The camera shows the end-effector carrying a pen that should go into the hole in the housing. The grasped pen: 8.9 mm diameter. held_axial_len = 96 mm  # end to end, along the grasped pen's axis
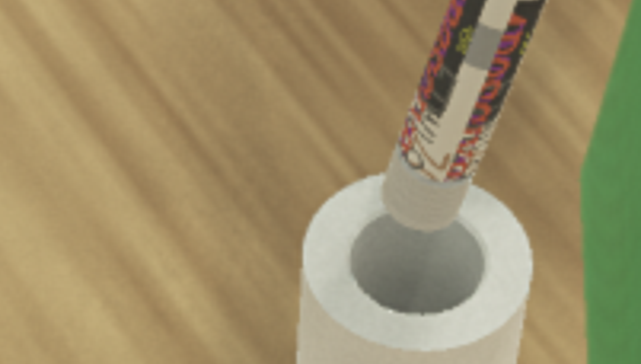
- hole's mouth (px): (417, 258)
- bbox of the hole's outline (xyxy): [350, 206, 484, 312]
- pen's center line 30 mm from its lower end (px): (490, 20)
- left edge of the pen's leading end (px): (387, 196)
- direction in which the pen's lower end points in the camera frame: [-0.19, 0.56, 0.81]
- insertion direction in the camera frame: [-0.03, 0.59, 0.81]
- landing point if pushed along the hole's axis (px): (412, 251)
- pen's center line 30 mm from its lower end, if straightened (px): (439, 9)
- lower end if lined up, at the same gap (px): (423, 210)
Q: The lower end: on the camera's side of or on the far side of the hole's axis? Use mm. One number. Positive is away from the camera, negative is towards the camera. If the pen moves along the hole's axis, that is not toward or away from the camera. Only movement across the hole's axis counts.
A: 1
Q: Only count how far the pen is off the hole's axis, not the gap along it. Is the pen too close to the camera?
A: No.
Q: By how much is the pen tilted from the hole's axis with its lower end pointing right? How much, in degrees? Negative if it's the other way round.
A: -10
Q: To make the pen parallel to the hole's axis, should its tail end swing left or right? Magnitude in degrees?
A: left, 10°
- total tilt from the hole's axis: 10°
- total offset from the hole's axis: 1 mm
